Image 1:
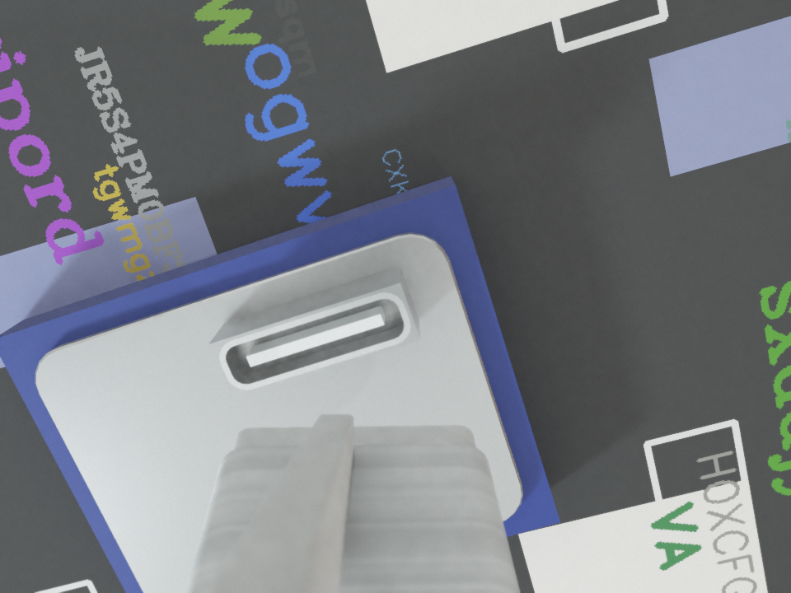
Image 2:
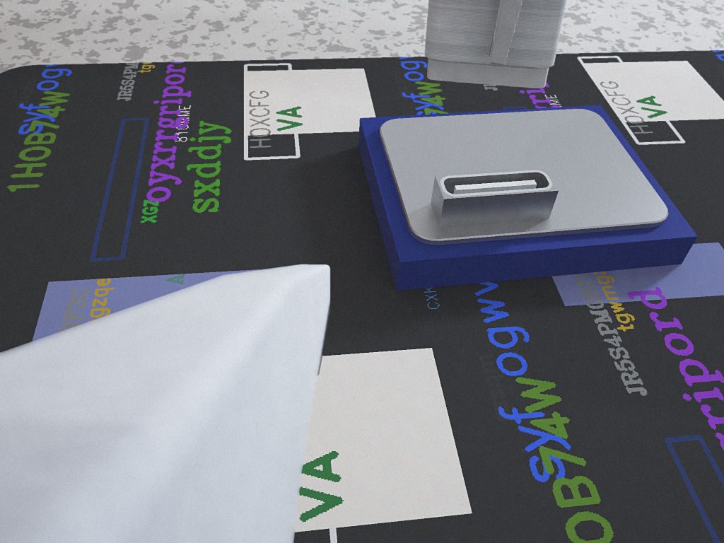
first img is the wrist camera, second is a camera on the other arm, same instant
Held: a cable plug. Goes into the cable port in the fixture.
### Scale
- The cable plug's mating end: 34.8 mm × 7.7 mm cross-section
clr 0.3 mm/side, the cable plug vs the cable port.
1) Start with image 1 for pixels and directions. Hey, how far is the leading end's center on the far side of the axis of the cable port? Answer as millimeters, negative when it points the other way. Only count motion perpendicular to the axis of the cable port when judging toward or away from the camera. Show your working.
Image 1: leading end at (355, 446), cable port at (314, 342)
Image 2: leading end at (485, 80), cable port at (496, 183)
Let g be the gap along the axis, d the offset away from image 1's camera, and s the offset to the right in image 1
s ≈ 10.6 mm
In image 1 it looks 12.7 mm out along the axis: 0.37 g + 0.92 d - 0.1 s = 12.7
In image 2 it looks 28.8 mm out along the axis: 0.8 g + 0.6 d + 0.06 s = 28.8
Solving: g = 34.3 mm, d = 1.1 mm
=> 1.1

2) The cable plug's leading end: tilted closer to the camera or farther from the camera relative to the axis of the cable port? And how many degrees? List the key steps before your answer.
If it were straight, the cable plug would be seen about 29° from end-on
It's seen about 39° from end-on
Its rear end leans 39 - 29 = 10° farther from the camera, so its leading end points closer to the camera
=> 10° closer

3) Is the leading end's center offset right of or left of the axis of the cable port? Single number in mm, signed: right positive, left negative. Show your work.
Leading end at (355, 446), cable port at (314, 342)
Gap along the axis ≈ 34.7 mm
Pushed straight in, it lands at (366, 358)
Its miss has a component of 55.1 px right
Scale that way ≈ 5.17 px/mm
Offset = 55.1 / 5.17 = 10.7 mm
=> 10.7

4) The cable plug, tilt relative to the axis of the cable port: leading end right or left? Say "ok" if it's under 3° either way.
left

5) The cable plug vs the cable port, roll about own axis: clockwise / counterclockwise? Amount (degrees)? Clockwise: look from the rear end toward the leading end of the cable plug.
19° clockwise
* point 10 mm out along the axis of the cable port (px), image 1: (307, 362)
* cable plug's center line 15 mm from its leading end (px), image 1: (354, 520)
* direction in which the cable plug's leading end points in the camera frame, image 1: [-0.03, -0.45, 0.89]
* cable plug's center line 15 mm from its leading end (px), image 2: (492, 28)
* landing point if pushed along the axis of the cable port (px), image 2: (466, 172)
